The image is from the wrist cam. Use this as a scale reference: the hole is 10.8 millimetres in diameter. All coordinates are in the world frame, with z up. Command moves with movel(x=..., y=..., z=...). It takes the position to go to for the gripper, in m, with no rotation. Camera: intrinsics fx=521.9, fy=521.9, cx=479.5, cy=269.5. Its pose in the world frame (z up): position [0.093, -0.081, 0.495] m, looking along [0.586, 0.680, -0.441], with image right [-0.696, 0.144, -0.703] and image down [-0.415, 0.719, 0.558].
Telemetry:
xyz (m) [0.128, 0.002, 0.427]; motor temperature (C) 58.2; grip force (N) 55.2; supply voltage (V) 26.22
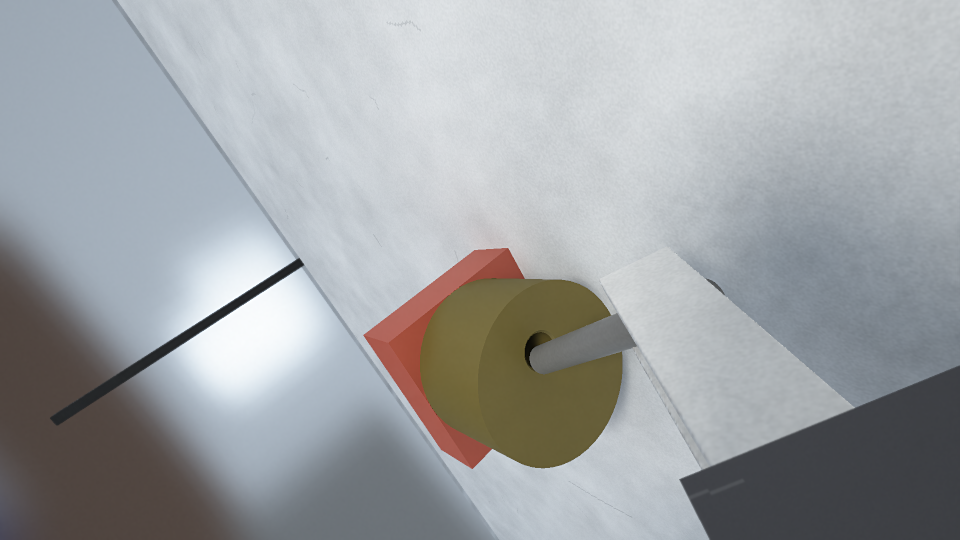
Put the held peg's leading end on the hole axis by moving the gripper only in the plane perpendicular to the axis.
movel(x=0.128, y=0.002, z=0.424)
